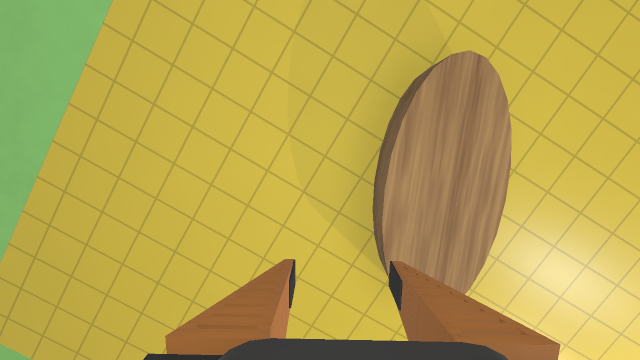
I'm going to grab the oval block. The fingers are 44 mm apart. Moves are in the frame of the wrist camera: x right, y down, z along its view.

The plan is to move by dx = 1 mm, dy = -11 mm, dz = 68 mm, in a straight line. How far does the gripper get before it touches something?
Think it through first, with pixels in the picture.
Path of the gripper's tip: (342, 272) to (335, 225)
Height above the table: 117 mm to 48 mm
Nothing is in the way.
Answer: All the way
